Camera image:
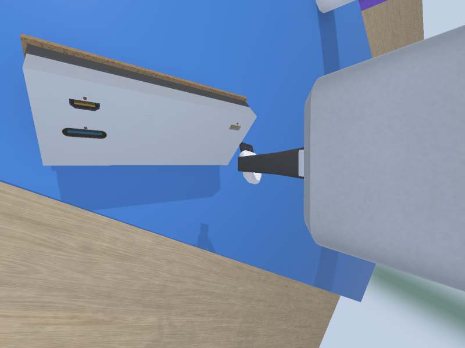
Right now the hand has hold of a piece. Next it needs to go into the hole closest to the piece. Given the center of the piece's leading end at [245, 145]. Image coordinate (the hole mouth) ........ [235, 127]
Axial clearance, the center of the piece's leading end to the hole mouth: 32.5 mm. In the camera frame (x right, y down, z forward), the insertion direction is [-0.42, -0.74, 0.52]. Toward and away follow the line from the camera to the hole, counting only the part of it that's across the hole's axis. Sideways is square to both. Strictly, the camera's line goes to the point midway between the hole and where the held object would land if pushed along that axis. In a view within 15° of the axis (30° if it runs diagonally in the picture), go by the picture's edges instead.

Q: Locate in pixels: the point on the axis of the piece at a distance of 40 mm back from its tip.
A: [253, 180]
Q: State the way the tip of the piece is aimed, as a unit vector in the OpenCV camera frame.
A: [-0.12, -0.80, 0.59]
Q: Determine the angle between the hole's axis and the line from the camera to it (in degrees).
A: 48°
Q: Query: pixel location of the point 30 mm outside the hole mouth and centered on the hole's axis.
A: [248, 146]
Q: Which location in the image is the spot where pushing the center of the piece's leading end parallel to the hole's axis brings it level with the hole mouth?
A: [231, 123]
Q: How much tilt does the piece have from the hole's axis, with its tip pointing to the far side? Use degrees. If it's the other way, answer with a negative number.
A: +9
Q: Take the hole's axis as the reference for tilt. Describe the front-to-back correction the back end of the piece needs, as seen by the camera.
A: Leaning away from the camera
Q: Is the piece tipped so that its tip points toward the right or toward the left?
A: Its tip points toward the right.
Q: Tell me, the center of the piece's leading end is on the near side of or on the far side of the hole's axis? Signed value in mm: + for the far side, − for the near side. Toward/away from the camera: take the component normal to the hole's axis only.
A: -8.1
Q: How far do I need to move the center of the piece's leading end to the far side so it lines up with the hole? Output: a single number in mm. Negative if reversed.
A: +8.1
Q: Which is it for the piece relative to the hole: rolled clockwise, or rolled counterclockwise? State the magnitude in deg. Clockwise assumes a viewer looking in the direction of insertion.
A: Unclear from this view: somewhere between 24° clockwise and 6° counterclockwise. A closer look or another angle would help.
